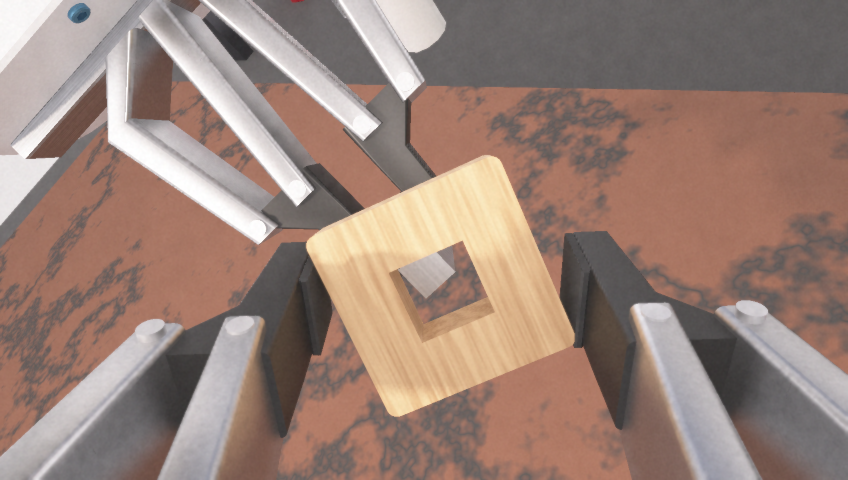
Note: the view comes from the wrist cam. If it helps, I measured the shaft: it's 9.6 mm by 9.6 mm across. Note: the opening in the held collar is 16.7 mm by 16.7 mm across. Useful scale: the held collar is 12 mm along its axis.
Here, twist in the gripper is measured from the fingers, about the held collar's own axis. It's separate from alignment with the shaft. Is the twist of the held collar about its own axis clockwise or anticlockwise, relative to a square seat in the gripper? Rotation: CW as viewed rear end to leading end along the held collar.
Anticlockwise
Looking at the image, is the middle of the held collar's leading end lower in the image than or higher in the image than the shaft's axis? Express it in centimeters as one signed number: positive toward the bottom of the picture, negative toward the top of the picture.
0.1
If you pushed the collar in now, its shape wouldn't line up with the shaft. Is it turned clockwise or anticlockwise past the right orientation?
It's turned clockwise past it.
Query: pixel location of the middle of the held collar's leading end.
(441, 278)
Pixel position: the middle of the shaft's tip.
(426, 271)
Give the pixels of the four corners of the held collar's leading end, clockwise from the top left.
(315, 231), (491, 151), (565, 324), (396, 394)
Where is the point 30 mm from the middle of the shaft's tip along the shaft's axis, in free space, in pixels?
(423, 309)
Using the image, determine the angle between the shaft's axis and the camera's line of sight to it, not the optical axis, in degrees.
14°
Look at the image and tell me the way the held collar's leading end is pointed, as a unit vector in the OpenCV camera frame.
[0.03, -0.18, 0.98]
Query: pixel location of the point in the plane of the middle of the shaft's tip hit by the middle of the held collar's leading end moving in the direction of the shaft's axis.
(441, 273)
